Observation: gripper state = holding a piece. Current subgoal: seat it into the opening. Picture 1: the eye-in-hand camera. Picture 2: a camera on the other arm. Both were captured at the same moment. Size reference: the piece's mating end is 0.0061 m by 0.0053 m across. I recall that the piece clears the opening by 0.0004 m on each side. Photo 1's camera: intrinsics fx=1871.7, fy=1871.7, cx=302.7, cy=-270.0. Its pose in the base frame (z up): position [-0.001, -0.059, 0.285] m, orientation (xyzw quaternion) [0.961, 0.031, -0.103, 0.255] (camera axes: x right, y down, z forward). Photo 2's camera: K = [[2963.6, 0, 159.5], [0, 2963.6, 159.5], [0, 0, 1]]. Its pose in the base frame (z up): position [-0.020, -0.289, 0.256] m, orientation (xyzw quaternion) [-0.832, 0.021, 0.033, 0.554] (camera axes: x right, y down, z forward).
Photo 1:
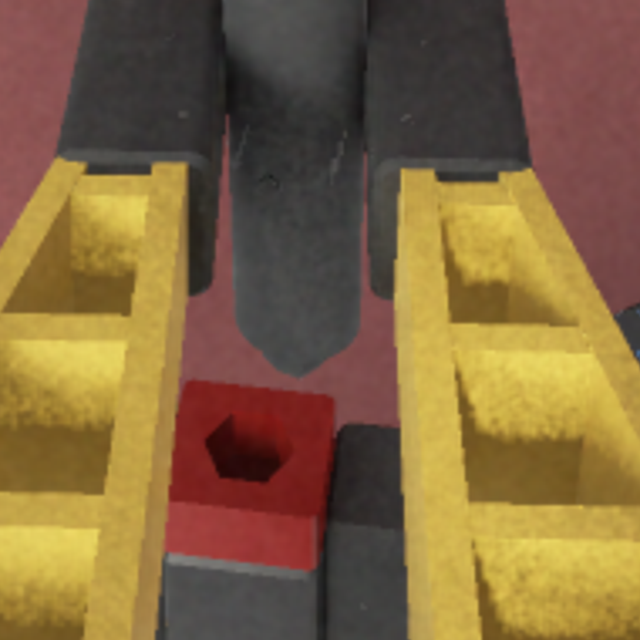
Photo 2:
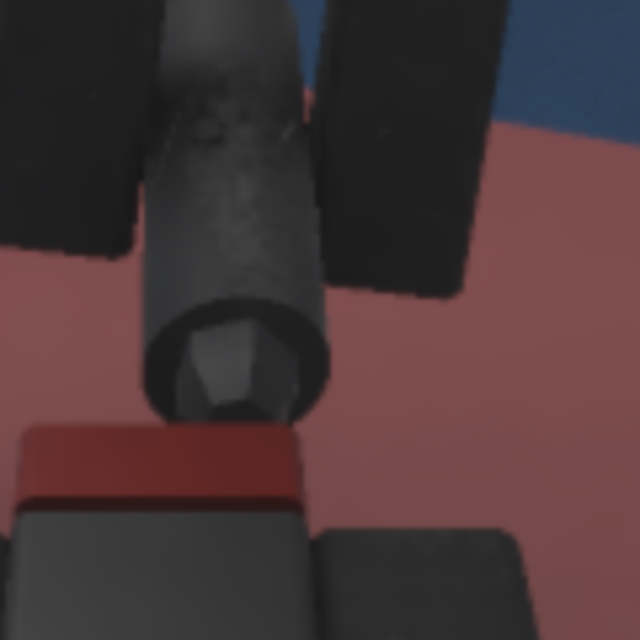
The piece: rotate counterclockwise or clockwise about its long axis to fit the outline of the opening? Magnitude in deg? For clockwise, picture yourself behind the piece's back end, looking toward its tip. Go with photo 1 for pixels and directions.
counterclockwise, 15 degrees
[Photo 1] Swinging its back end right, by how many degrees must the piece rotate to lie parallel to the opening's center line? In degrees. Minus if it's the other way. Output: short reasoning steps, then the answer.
Tip at (297, 360)
30 mm back along its center line: (295, 59)
If it were straight, that would be at (298, 42)
The difference has a component of 3.5 px left
At about 15.51 px/mm, that's 3.5 / 15.51 = 0.2 mm
Its back end leans asin(0.2 / 30) = 0° that way
Answer: 0
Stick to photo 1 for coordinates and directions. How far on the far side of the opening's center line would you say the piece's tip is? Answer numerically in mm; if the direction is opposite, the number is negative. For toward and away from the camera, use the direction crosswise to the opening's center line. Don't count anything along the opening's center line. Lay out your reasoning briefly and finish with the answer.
Photo 1: tip at (297, 360), opening at (249, 446)
Photo 2: tip at (238, 427), opening at (160, 537)
Let g be the gap along the axis, d the offset away from photo 1's camera, and s the offset to the right in photo 1
s ≈ 3.6 mm
In photo 1 it looks 5.8 mm out along the axis: 0.62 g + 0.78 d - 0.02 s = 5.8
In photo 2 it looks 5.1 mm out along the axis: 0.51 g - 0.85 d - 0.13 s = 5.1
Solving: g = 10.1 mm, d = -0.5 mm
Answer: -0.5
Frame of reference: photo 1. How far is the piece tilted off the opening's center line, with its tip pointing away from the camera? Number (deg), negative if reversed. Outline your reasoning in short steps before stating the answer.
If it were straight, the piece would be seen about 41° from end-on
It's seen about 38° from end-on
Its back end leans 41 - 38 = 3° toward the camera, so its tip points away from the camera
Answer: 3
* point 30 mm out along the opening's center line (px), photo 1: (244, 152)
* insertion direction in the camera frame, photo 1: [0.00, 0.86, 0.51]
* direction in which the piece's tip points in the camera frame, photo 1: [0.00, 0.83, 0.56]
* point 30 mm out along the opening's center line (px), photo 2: (160, 241)
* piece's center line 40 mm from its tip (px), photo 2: (222, 64)
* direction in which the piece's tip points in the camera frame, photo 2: [0.00, 0.45, -0.89]
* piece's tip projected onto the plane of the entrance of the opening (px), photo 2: (243, 538)
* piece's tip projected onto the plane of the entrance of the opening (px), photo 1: (297, 450)
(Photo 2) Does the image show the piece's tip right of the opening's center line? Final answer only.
yes
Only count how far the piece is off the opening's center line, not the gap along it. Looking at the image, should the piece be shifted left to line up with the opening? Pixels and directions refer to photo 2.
Yes
